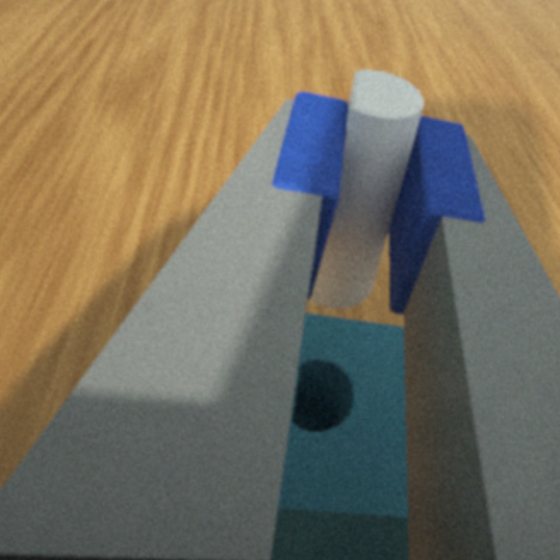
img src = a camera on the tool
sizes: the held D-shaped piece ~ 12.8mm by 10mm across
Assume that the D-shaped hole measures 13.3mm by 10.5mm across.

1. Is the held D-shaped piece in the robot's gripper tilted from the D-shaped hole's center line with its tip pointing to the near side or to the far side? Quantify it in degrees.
Far side, 1°

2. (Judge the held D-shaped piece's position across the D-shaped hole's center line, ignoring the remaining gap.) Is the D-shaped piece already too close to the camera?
No

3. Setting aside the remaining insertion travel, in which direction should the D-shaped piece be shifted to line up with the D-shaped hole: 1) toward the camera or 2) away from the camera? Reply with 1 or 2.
1

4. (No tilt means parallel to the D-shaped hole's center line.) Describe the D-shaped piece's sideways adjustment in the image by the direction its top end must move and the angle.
Right, 3°

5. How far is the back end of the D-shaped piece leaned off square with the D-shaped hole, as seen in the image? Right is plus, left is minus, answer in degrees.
-3°

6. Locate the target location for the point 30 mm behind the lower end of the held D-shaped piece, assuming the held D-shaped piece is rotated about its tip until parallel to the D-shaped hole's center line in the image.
(383, 129)

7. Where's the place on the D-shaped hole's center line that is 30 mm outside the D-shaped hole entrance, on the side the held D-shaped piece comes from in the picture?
(358, 273)

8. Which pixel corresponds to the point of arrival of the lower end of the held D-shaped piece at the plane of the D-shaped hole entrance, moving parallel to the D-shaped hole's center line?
(303, 381)

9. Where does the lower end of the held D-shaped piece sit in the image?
(335, 278)

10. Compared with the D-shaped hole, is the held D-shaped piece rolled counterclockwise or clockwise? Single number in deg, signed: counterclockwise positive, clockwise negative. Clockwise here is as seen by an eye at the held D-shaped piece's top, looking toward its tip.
1
